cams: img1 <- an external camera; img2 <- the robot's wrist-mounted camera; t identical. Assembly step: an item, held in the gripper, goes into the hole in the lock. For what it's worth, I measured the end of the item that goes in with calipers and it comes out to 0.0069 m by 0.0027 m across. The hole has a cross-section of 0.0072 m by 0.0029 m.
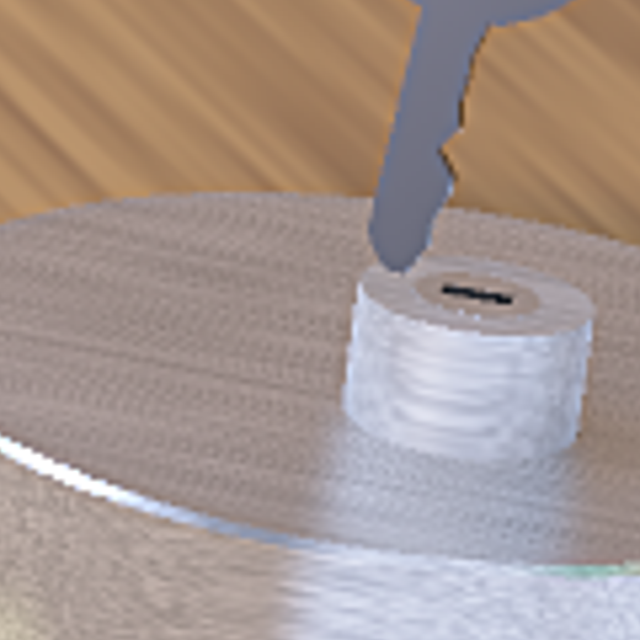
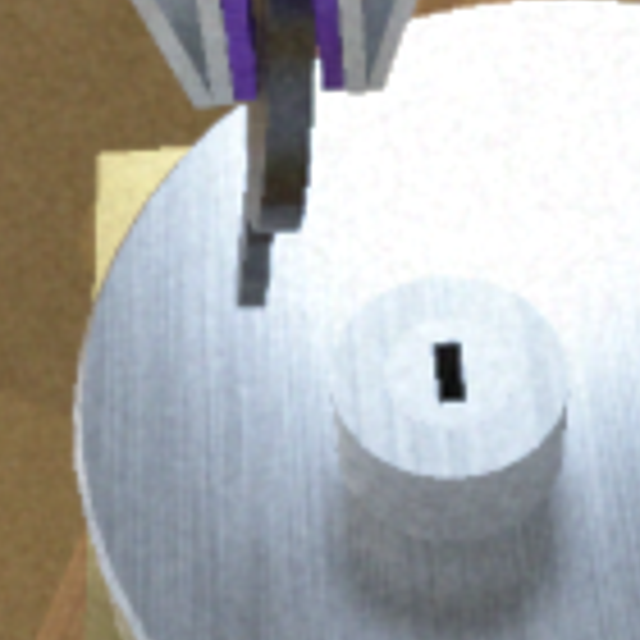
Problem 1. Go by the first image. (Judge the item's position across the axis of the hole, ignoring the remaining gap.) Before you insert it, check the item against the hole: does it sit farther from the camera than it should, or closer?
Closer
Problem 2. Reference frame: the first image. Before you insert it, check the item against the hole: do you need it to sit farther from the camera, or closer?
Farther
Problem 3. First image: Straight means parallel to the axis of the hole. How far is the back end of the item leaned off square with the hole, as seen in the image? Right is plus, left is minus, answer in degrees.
6°
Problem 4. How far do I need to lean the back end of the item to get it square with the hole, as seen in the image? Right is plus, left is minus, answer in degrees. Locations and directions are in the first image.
-6°
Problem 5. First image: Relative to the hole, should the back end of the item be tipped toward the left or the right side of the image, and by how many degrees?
Toward the left side, 6 degrees
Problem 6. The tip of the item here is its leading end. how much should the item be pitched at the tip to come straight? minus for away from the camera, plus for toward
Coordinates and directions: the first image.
-7°
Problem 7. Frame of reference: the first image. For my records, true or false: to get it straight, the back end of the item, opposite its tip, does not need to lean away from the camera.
True
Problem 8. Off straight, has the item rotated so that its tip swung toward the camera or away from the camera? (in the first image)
Toward the camera
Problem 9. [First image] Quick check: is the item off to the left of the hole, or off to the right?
It's off to the left.
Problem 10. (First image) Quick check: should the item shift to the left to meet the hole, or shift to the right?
It should shift to the right.
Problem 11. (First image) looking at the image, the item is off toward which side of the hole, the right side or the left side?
the left side
